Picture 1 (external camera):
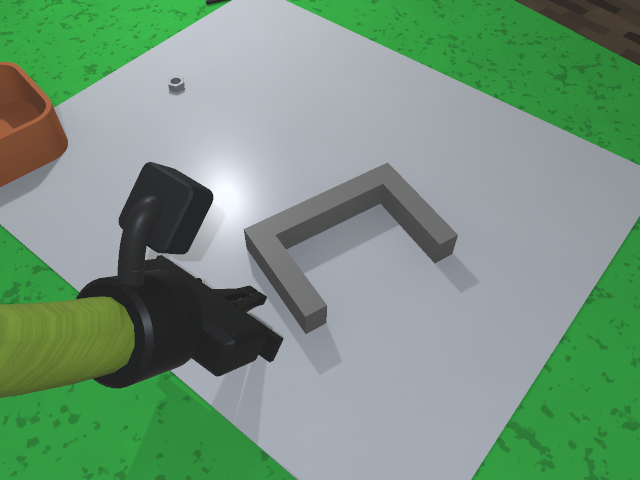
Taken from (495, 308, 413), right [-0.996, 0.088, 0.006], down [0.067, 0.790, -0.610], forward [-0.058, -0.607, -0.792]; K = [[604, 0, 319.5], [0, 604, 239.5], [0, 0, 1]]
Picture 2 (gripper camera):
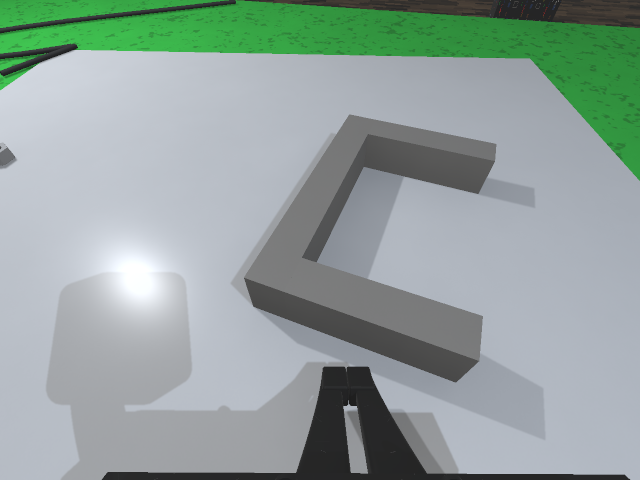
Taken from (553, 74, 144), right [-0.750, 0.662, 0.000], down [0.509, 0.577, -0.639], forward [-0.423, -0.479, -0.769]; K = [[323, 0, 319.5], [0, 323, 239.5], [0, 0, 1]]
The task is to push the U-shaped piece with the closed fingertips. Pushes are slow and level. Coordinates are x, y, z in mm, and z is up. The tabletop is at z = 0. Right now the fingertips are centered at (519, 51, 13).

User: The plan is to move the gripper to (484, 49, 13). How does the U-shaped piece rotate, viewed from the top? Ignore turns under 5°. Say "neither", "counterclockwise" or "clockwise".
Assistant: counterclockwise

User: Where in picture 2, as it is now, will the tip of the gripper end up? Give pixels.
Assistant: (400, 316)

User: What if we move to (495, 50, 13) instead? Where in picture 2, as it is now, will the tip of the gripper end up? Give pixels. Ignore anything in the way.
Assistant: (383, 334)
